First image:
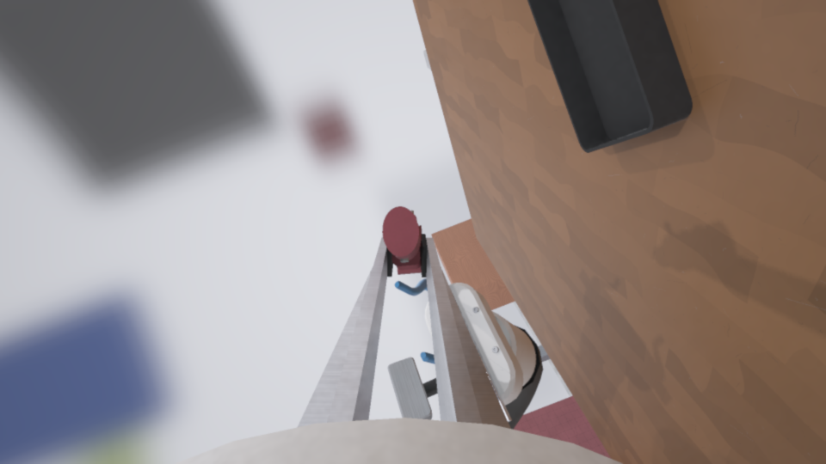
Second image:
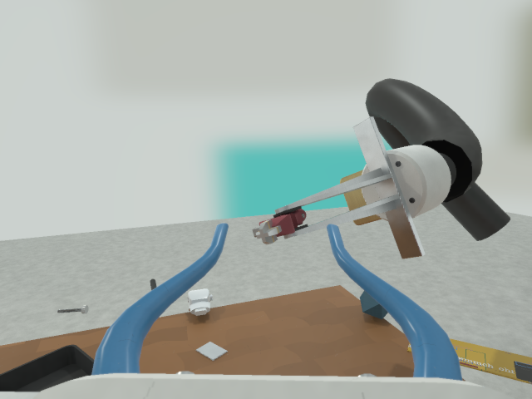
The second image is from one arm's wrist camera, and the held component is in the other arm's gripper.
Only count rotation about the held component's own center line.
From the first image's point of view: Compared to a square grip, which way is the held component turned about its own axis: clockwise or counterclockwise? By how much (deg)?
5 deg counterclockwise

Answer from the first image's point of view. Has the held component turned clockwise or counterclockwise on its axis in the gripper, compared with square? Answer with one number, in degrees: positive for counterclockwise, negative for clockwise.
5
